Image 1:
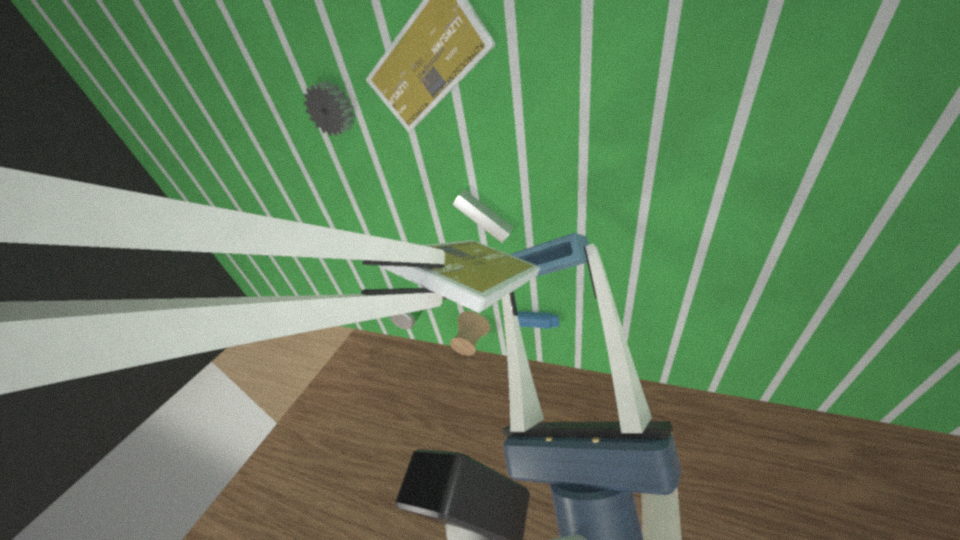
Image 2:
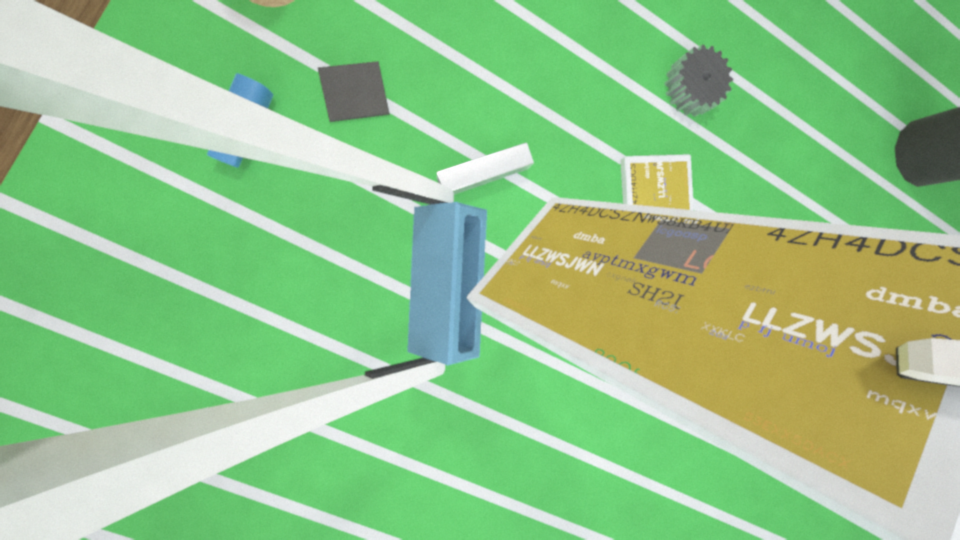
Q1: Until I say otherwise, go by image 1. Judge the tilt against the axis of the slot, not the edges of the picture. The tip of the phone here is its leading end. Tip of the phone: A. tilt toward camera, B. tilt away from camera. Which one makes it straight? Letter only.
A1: A
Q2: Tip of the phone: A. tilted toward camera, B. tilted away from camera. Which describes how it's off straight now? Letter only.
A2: B
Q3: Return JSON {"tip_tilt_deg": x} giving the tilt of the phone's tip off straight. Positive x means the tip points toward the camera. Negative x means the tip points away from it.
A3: {"tip_tilt_deg": -15.1}
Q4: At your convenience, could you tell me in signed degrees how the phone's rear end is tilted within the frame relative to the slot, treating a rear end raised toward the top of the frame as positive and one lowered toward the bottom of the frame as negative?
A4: -6.8°
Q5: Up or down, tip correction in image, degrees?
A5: Down 6.8°
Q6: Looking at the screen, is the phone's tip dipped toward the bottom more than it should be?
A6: No
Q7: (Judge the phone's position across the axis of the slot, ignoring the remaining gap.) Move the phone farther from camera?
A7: No
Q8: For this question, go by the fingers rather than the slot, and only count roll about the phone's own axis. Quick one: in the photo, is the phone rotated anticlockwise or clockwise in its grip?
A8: It's rotated clockwise in its grip.
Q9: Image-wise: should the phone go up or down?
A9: Up
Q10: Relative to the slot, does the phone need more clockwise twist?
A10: No.
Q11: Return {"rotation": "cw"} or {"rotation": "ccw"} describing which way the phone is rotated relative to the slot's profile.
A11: {"rotation": "cw"}
